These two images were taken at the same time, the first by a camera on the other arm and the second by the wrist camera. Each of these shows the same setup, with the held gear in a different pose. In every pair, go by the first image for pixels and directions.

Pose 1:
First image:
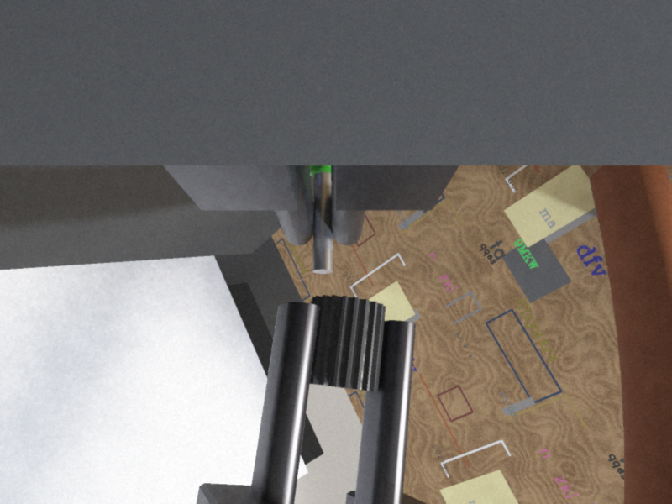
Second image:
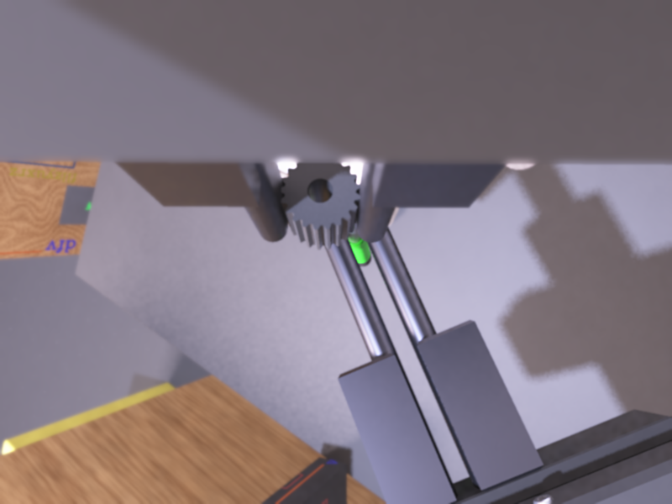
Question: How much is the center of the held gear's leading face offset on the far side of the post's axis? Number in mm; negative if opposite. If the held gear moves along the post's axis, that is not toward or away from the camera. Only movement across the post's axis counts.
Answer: 0.8
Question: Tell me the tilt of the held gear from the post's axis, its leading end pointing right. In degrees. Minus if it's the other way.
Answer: 6.8
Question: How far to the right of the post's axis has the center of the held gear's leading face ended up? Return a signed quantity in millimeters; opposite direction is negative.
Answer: 7.1
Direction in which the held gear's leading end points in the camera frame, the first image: [0.12, -0.96, 0.27]

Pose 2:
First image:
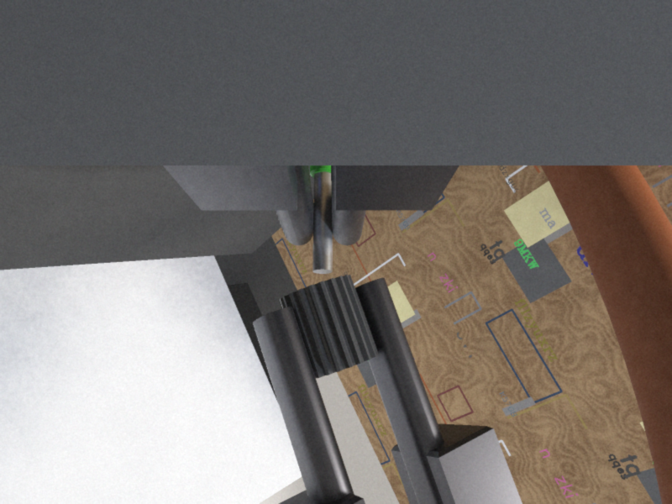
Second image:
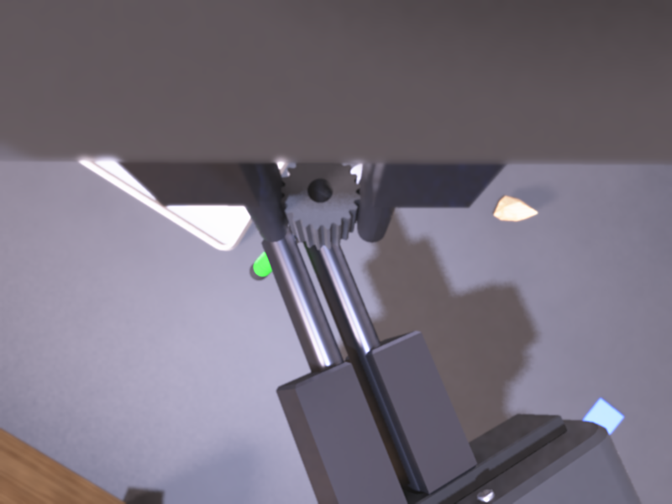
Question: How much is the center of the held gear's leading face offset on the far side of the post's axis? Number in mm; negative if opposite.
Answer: -0.9
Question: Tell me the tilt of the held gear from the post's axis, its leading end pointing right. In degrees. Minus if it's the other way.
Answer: -19.4
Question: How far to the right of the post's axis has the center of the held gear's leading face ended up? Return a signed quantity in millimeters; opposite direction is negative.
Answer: -2.0
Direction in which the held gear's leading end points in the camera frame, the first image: [-0.33, -0.93, 0.15]

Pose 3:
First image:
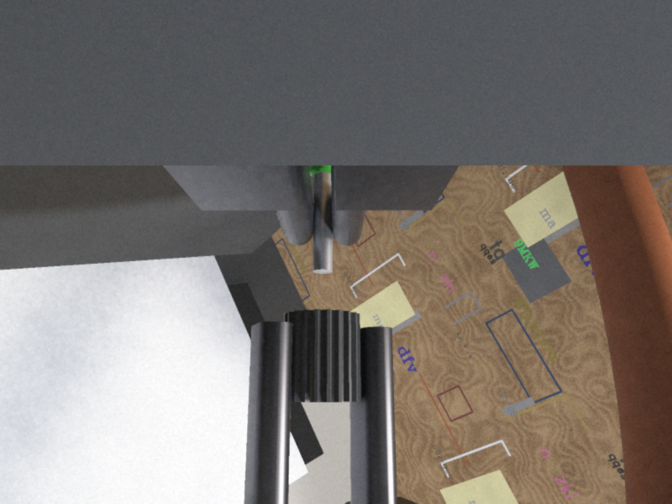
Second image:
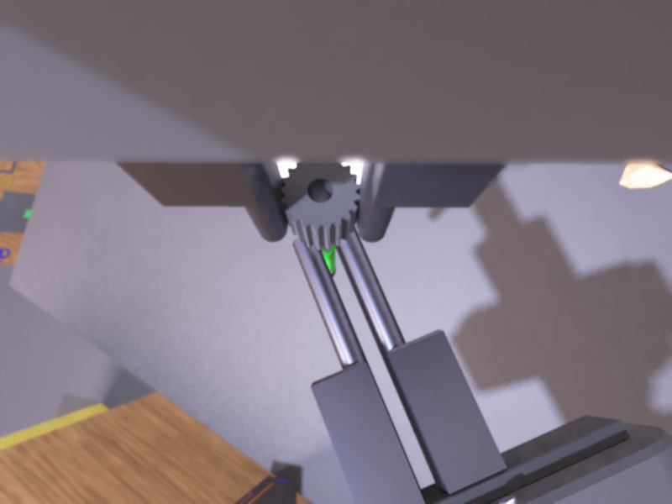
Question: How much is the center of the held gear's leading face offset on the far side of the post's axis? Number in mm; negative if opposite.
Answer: 0.0
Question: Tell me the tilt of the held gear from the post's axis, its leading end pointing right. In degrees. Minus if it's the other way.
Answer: 0.0
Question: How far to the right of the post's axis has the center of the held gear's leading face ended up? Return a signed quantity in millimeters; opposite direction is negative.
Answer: 0.0
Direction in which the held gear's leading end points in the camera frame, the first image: [0.00, -0.97, 0.26]

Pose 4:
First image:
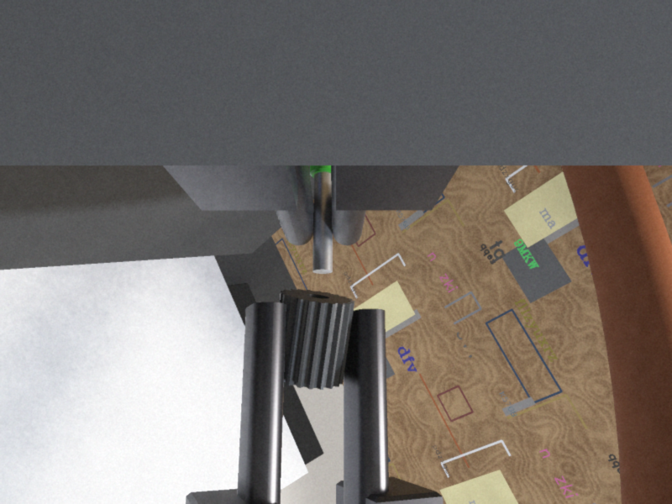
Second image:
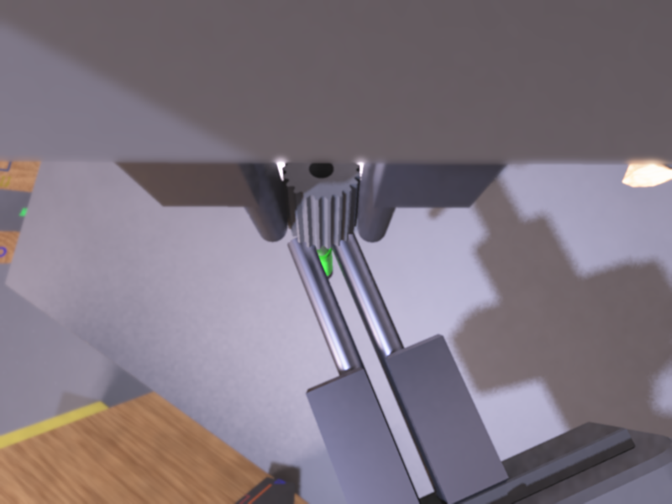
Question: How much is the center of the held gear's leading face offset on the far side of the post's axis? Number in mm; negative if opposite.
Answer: 0.0
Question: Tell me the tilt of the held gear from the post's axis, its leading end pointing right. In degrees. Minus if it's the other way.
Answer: 7.6
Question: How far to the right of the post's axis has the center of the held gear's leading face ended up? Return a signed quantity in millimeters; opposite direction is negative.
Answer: -1.3
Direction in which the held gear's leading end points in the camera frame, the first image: [0.14, -0.99, -0.06]

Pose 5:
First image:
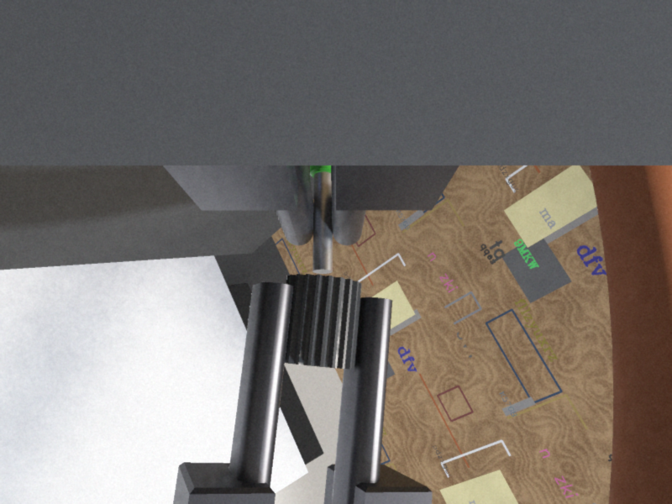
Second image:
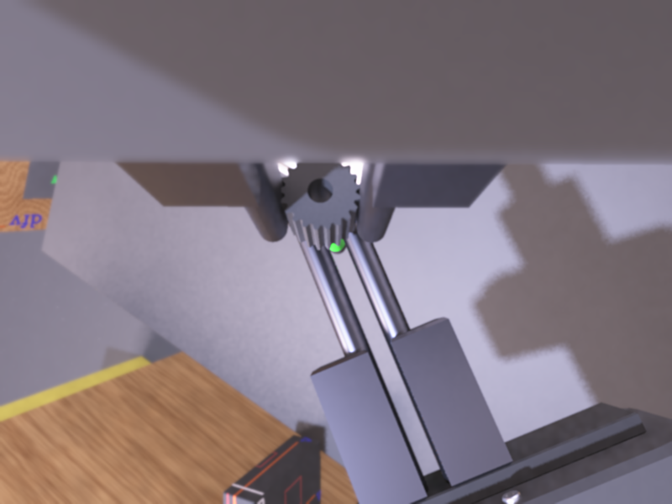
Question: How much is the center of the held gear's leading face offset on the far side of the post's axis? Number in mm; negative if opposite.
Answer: -2.5
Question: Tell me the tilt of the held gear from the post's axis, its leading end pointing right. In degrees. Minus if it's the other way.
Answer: 5.4
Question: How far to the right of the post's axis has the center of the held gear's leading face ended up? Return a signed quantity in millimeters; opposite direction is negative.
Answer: 0.5
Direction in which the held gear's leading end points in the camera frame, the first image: [0.10, -0.98, 0.20]

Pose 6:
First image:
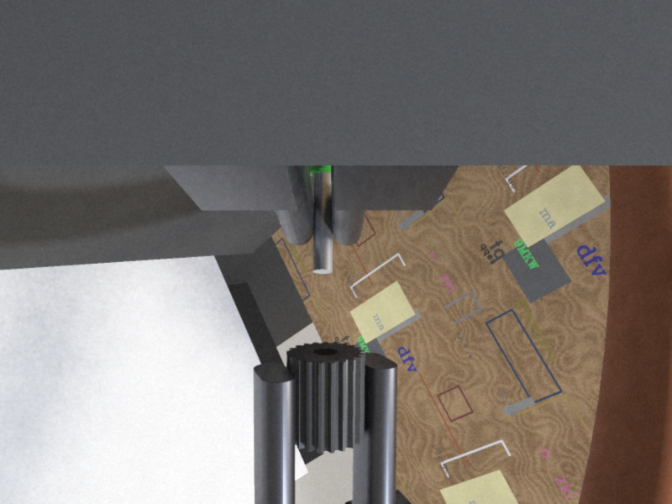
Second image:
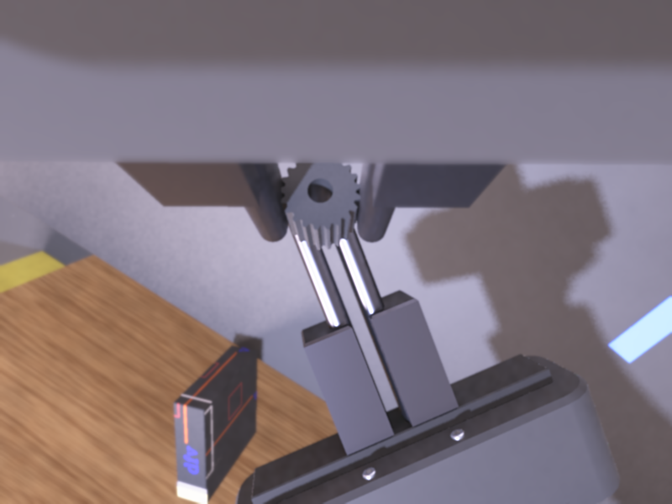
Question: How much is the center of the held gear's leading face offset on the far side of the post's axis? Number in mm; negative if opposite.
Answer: -2.2
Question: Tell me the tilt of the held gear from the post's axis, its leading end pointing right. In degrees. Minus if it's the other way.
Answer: -0.1
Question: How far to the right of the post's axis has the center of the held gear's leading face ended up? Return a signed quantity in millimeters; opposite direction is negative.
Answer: 1.0
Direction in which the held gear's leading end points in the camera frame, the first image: [0.01, -1.00, -0.08]
